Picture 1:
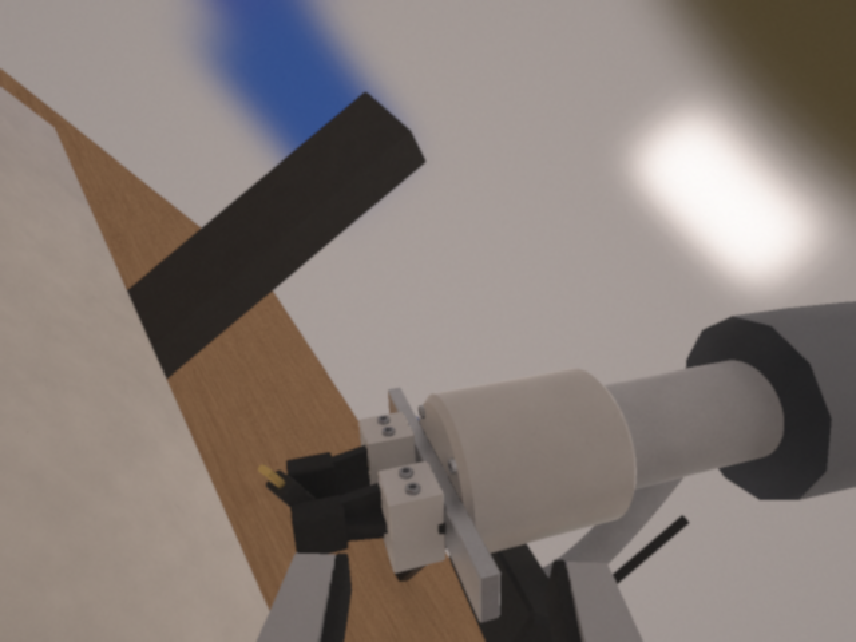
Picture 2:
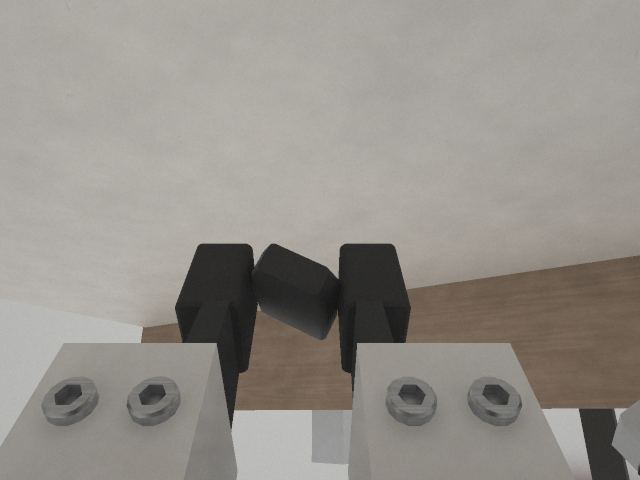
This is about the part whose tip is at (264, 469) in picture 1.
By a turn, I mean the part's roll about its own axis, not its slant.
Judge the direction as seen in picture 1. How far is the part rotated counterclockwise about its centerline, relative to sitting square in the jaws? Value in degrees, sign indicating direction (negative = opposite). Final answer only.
26
